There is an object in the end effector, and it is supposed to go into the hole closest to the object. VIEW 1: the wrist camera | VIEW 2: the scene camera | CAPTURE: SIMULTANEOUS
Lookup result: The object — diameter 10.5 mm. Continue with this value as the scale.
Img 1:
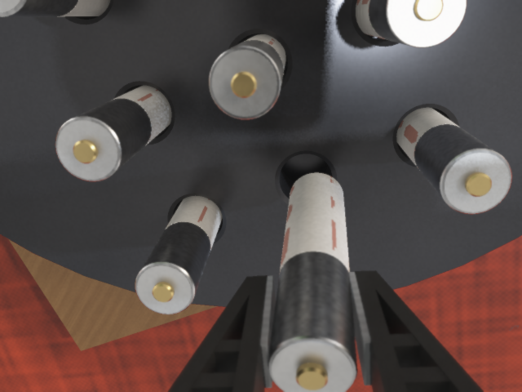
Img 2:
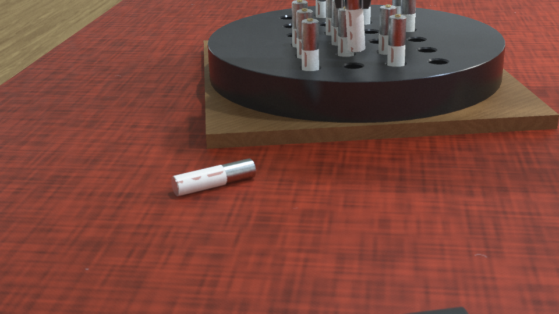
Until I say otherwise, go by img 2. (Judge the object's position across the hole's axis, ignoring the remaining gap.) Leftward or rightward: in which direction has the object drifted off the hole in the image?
Rightward
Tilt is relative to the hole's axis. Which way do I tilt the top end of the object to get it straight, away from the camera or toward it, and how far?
Away from the camera, 6 degrees
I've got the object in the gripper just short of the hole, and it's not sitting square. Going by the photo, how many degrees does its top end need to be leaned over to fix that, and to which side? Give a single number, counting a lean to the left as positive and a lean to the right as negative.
-4°
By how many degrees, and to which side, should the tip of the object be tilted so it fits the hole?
4° to the left
